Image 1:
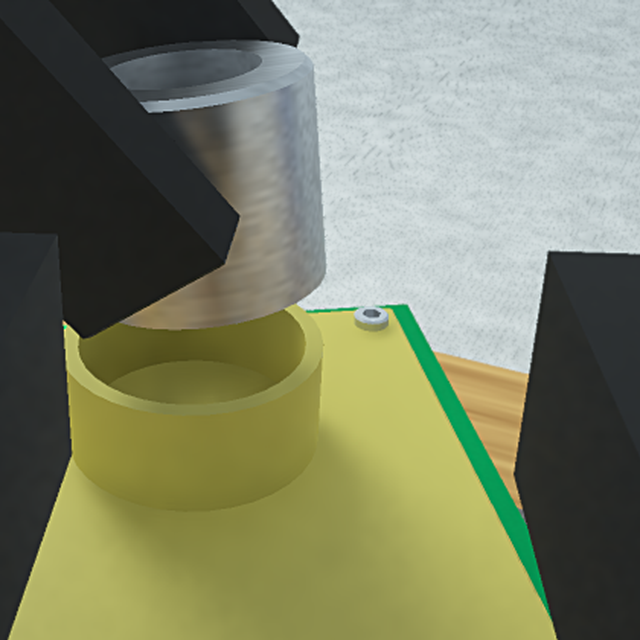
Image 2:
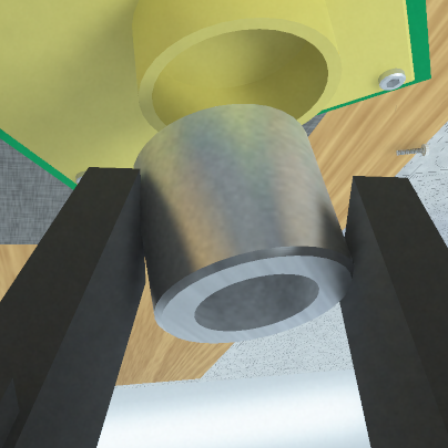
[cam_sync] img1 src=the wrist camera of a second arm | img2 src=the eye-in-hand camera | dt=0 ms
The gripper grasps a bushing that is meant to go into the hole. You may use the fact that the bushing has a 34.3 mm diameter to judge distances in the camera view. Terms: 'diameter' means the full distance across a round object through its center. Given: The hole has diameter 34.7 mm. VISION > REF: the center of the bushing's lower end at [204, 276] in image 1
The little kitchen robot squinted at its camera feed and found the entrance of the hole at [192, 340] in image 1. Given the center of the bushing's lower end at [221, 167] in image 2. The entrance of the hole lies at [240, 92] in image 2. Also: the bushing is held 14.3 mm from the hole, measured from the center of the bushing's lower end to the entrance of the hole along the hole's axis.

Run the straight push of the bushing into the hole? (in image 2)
Not yet. Tilt the bushing's back end 5° left and 7° farther from the camera, pivoting on its leading end. Move the bushing 5.9 mm right and 2.8 mm closer to the camera. Then slide it straight in.
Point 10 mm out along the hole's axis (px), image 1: [191, 282]
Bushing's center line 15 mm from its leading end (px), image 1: [192, 174]
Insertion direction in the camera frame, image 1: [0.00, 0.84, 0.54]
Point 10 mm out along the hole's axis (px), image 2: [247, 135]
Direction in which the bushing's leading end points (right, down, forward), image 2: [-0.18, -0.84, 0.51]
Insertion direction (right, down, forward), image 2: [-0.12, -0.91, 0.40]
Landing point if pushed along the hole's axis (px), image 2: [212, 106]
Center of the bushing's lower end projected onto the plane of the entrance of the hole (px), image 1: [205, 361]
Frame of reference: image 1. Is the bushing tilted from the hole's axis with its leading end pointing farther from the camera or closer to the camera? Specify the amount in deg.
6° closer
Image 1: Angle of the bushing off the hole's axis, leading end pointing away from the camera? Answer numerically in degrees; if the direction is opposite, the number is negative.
-6
